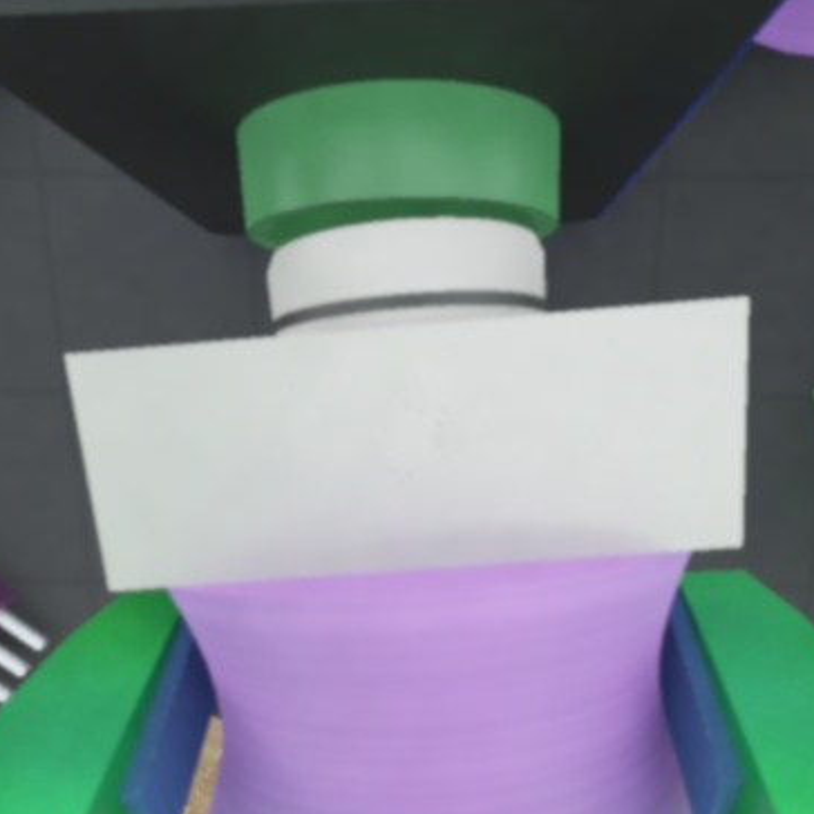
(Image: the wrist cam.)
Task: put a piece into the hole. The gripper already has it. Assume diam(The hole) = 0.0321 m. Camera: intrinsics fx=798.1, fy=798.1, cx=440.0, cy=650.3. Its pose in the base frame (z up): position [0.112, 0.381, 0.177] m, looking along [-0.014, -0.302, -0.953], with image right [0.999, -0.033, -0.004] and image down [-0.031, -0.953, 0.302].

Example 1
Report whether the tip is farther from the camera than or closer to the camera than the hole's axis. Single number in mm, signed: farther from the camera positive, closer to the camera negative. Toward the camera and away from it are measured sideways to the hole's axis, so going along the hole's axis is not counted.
-19.0
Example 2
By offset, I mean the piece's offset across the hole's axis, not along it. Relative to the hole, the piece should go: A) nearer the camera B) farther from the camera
B
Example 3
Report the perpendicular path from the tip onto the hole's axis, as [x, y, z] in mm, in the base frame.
[-0.8, 0.0, -19.0]
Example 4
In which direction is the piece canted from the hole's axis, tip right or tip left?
Left
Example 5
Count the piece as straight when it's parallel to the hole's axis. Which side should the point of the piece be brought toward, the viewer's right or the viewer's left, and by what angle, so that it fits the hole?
The viewer's right, 2°
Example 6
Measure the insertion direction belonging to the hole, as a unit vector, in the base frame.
[0.00, 1.00, 0.00]
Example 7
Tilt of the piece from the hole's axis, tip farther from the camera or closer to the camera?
Farther
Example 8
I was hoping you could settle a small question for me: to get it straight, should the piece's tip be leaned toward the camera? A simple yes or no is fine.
Yes
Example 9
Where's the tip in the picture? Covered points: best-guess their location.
(404, 253)
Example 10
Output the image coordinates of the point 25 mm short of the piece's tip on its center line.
(424, 499)
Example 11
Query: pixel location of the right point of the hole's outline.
(532, 229)
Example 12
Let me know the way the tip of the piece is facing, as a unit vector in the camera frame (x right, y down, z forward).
[-0.08, -0.96, -0.27]
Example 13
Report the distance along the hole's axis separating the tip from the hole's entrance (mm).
5.2
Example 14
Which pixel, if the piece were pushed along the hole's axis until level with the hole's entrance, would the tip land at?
(402, 196)
